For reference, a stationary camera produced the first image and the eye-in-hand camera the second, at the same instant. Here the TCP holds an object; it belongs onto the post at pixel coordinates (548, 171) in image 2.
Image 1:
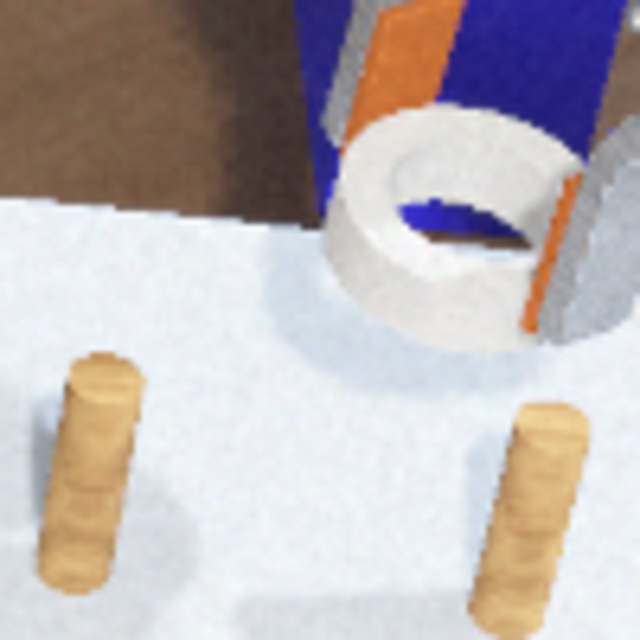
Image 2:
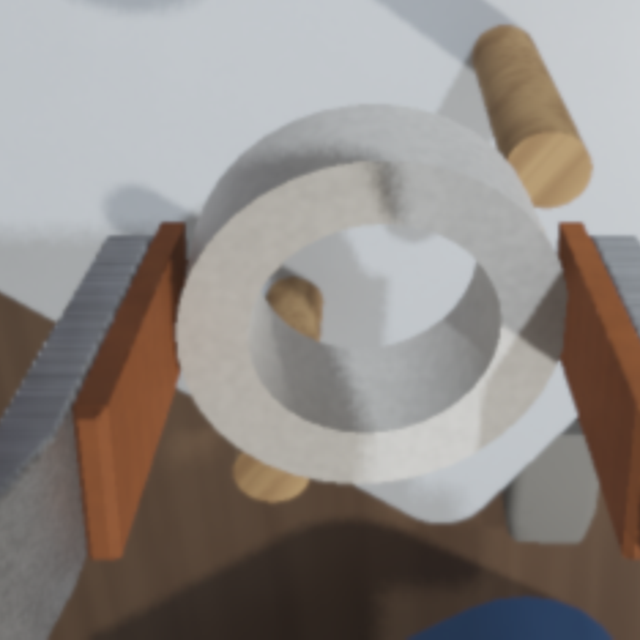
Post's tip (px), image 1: (553, 425)
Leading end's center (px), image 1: (455, 260)
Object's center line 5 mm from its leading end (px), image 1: (469, 219)
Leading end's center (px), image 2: (366, 257)
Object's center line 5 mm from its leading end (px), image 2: (372, 306)
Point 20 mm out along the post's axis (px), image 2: (622, 360)
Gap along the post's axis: 8.8 mm
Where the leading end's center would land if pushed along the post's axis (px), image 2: (367, 188)
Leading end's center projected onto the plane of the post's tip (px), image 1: (438, 335)

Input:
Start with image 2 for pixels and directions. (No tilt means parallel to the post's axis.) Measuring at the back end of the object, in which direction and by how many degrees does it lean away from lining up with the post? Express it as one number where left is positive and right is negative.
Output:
-5°

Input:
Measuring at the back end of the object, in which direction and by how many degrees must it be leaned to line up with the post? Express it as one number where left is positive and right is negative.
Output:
+5°
